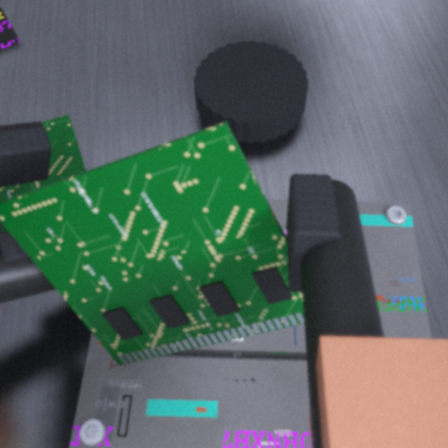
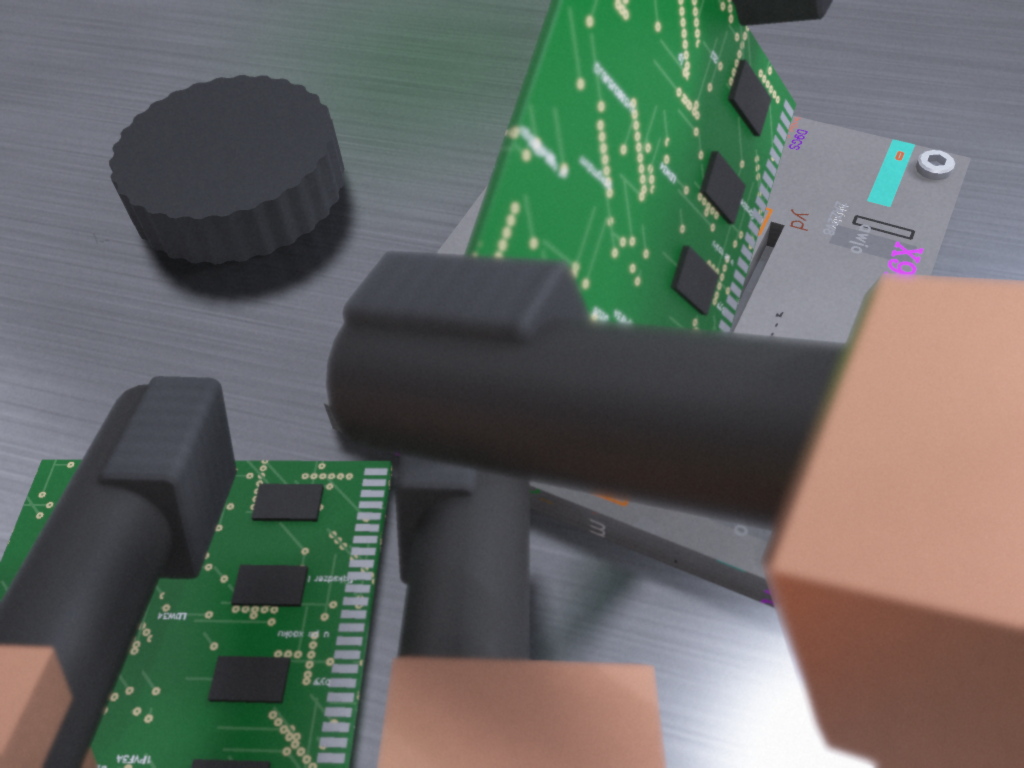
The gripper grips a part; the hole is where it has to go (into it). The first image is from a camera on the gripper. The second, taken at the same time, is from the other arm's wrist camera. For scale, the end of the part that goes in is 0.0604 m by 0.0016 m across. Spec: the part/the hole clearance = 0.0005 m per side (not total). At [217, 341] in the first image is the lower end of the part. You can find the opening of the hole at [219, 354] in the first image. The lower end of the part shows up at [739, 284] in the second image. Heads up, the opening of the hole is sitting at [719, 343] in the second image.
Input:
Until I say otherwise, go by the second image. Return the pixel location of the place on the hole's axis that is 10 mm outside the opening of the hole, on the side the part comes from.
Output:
[726, 301]

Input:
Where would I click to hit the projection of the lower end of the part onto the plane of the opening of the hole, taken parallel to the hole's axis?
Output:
[728, 346]

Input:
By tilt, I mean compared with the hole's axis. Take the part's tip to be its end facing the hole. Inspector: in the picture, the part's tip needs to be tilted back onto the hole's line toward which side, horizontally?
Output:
Left

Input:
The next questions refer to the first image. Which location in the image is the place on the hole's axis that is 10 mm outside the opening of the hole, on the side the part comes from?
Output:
[218, 341]

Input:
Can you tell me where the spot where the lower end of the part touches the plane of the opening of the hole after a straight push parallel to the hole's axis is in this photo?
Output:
[219, 359]

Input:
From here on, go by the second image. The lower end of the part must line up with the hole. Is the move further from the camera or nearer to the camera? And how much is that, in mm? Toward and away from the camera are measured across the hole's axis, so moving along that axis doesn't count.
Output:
0.3 mm further

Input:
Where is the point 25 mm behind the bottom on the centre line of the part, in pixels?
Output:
[667, 210]

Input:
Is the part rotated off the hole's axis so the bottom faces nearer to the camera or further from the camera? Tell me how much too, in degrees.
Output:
22° further

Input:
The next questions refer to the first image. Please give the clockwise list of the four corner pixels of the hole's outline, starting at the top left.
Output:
[112, 346], [326, 352], [327, 361], [110, 355]

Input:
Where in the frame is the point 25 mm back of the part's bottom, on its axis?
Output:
[172, 274]

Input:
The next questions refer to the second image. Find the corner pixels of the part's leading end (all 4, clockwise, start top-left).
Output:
[785, 110], [795, 110], [690, 469], [680, 467]

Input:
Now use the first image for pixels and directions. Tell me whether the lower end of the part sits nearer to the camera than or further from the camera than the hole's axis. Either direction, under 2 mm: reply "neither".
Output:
neither

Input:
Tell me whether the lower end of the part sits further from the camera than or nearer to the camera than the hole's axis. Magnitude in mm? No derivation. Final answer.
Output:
1.6 mm nearer

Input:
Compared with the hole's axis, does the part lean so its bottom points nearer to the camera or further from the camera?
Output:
Nearer

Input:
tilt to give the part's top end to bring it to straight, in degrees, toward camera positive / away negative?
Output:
+26°
